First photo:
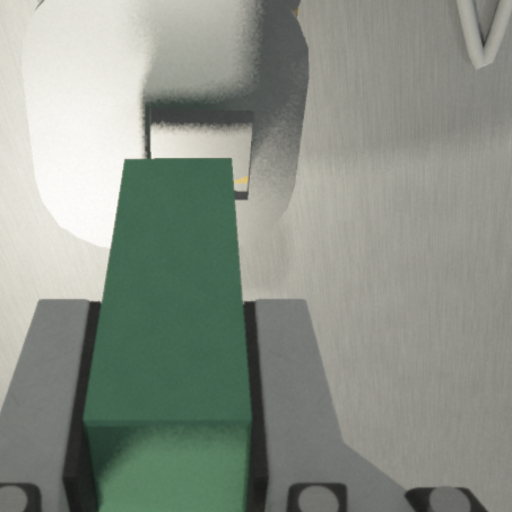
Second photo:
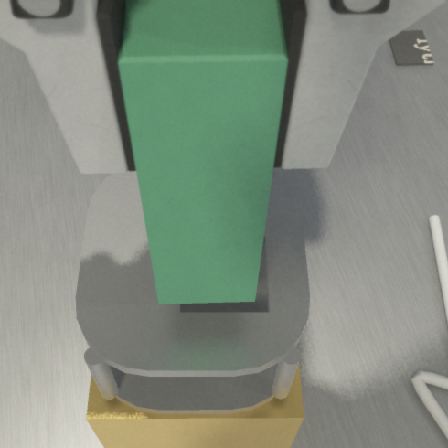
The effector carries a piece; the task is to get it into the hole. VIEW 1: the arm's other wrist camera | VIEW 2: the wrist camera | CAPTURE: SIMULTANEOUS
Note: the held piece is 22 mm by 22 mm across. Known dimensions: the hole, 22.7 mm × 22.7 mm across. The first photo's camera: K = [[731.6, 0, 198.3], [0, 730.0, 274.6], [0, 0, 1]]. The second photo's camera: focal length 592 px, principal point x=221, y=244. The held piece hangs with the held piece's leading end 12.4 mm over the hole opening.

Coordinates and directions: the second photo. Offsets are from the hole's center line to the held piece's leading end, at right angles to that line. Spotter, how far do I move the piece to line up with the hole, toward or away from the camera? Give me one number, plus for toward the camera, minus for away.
-4.4 mm

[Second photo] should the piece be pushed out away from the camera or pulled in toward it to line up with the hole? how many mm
pushed out away from the camera, 4.4 mm

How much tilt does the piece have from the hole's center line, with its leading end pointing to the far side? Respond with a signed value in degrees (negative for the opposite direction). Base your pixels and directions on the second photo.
0

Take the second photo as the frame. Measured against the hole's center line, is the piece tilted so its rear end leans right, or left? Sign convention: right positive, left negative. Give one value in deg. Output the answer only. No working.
0

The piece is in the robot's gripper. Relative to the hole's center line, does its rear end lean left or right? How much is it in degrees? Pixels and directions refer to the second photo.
0°
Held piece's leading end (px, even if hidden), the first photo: x=179, y=202
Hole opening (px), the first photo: x=200, y=156
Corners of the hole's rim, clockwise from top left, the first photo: x=149, y=108, x=255, y=110, x=247, y=200, x=150, y=197
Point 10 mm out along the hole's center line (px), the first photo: x=201, y=179
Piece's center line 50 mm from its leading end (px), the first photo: x=173, y=370
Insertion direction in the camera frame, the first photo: [0.00, -0.62, 0.78]
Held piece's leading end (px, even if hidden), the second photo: x=205, y=262
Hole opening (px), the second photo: x=223, y=272
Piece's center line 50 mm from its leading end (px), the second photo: x=203, y=110
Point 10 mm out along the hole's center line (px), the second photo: x=224, y=252
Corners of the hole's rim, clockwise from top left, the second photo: x=181, y=236, x=265, y=236, x=269, y=312, x=179, y=312
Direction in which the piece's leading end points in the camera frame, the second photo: [-0.01, 0.54, 0.84]
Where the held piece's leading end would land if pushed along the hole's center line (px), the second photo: x=206, y=287
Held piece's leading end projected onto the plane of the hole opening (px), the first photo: x=180, y=172
